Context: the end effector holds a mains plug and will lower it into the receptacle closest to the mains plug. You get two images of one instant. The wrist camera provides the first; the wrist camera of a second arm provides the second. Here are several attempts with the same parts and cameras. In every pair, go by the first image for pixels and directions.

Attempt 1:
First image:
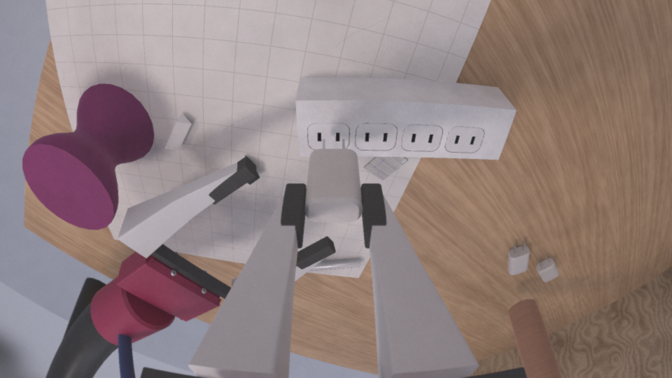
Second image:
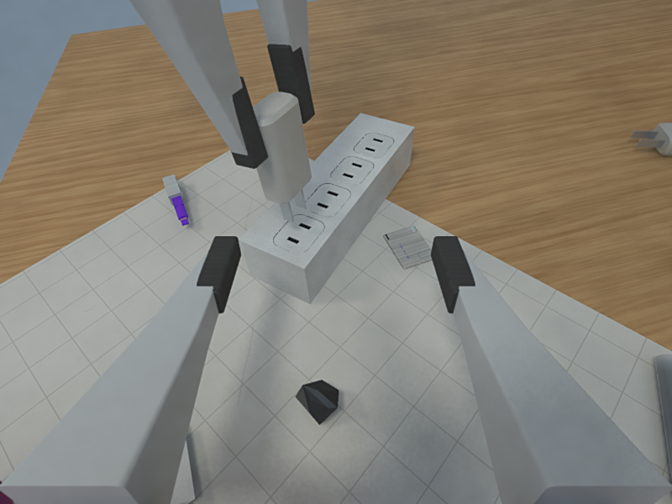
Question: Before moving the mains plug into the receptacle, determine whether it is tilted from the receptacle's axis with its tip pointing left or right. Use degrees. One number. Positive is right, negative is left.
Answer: 0

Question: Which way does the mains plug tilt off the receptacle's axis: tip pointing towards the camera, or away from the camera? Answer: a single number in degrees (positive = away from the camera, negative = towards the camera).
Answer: +4

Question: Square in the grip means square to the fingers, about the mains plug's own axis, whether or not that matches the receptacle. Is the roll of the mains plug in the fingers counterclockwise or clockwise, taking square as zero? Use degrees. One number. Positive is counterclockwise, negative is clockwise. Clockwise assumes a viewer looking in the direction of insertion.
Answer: 0

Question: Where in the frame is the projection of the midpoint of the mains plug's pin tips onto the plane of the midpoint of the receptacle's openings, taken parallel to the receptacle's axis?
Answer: (333, 132)

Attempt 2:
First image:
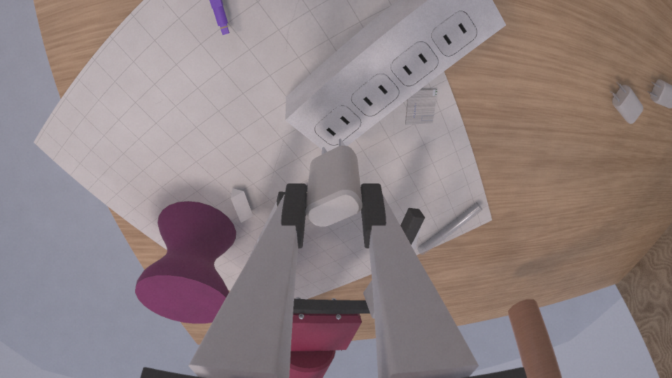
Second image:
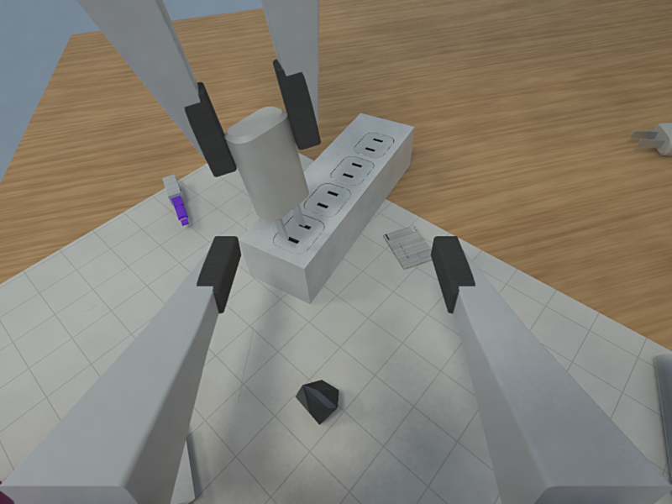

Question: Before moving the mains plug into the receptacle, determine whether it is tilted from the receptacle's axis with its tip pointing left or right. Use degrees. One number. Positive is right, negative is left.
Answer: +5

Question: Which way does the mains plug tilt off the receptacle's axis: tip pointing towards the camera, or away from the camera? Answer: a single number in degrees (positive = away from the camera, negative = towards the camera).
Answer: +6

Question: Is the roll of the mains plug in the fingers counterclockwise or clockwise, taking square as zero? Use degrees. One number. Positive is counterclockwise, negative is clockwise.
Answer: +30

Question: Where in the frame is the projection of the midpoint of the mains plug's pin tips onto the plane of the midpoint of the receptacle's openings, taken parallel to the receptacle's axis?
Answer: (331, 136)

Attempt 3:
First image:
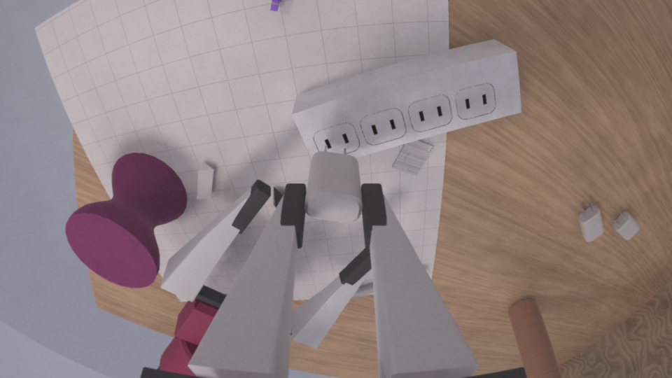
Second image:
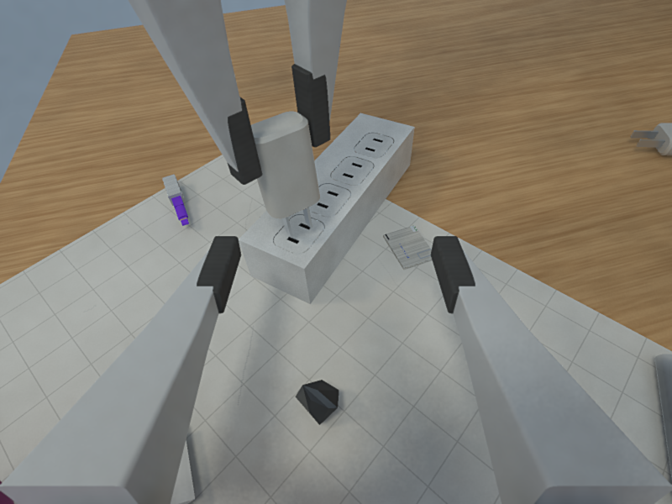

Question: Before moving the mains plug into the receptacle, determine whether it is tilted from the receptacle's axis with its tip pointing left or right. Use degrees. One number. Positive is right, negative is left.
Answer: +1

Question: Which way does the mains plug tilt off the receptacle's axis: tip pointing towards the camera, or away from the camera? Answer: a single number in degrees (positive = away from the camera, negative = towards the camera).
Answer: +4

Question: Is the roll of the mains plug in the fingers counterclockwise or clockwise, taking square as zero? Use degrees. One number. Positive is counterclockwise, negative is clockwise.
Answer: -9

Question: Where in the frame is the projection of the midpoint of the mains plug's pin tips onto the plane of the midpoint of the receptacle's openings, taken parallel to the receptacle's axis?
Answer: (334, 145)

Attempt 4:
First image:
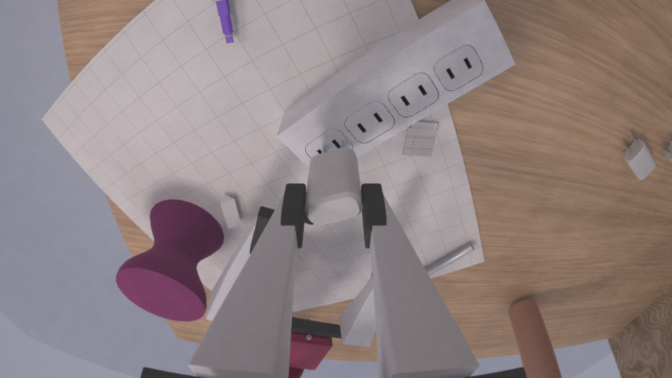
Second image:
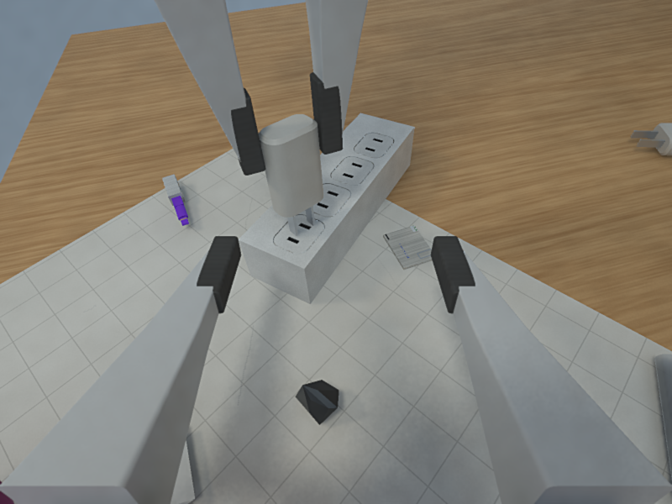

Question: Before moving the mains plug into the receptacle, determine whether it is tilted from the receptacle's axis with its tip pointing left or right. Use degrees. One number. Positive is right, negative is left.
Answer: -1

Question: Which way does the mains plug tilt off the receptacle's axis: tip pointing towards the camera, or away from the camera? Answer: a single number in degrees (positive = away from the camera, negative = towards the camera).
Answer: +3

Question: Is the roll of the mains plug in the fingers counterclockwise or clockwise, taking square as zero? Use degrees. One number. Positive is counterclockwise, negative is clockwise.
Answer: +18

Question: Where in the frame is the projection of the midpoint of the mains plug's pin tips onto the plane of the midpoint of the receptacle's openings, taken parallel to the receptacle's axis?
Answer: (333, 145)

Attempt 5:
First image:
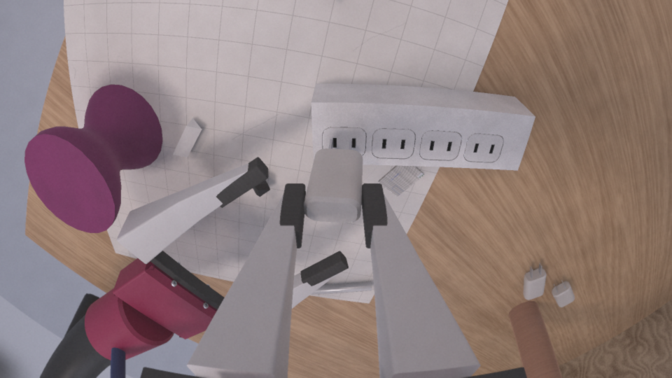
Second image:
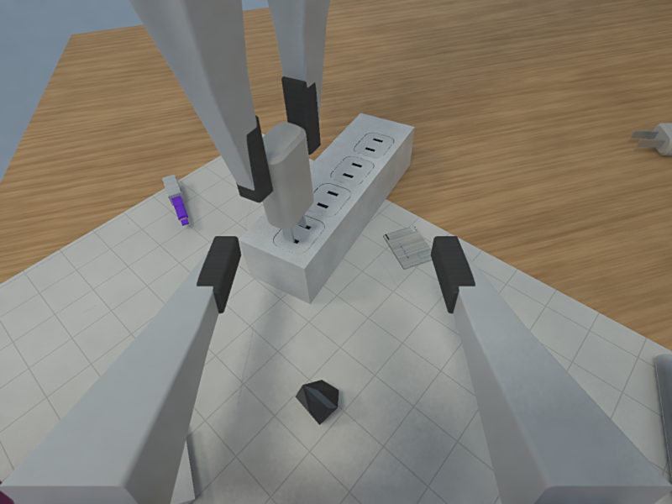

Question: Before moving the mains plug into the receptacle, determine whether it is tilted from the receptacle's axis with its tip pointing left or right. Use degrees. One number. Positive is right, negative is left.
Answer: +3

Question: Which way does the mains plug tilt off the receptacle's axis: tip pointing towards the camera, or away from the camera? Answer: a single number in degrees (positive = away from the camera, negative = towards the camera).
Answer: -2

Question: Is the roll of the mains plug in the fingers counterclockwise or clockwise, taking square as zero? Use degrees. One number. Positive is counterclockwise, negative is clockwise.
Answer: 0

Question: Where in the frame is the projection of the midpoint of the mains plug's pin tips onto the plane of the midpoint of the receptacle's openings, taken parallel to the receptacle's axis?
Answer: (341, 141)
